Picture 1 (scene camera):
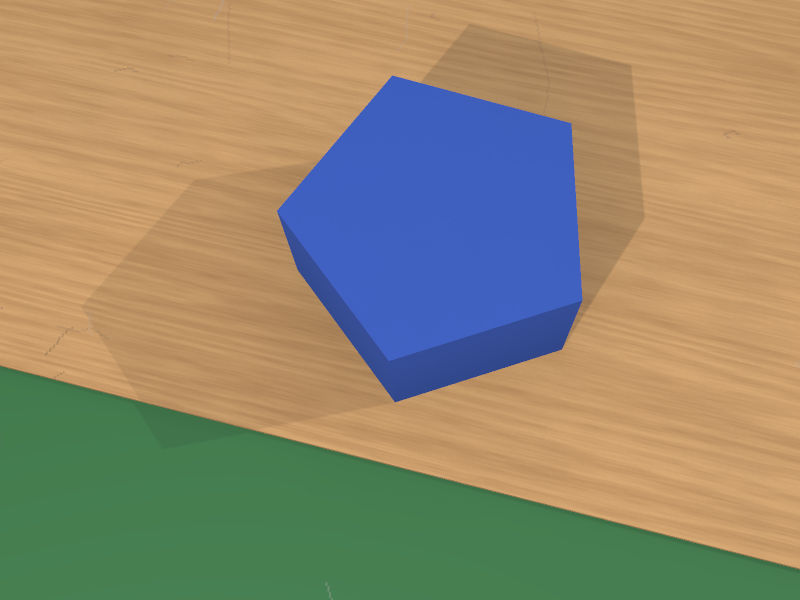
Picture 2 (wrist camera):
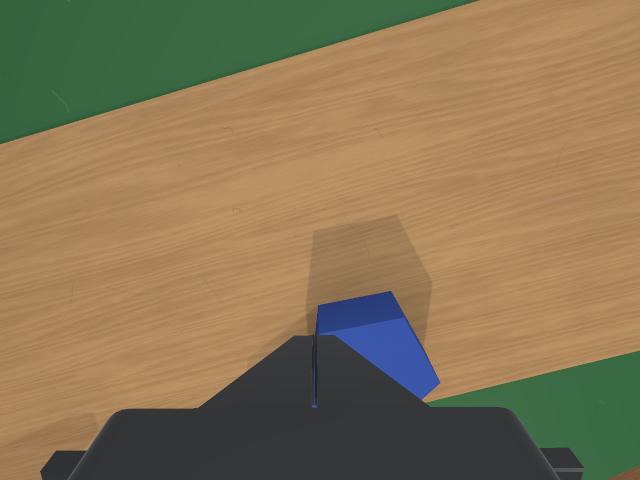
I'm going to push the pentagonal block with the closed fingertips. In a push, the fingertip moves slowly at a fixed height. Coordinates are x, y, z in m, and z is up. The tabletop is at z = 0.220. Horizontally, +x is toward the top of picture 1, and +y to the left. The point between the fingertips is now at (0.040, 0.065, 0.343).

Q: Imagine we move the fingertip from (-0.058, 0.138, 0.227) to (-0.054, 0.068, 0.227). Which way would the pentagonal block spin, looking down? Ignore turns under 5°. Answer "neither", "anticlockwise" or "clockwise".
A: anticlockwise
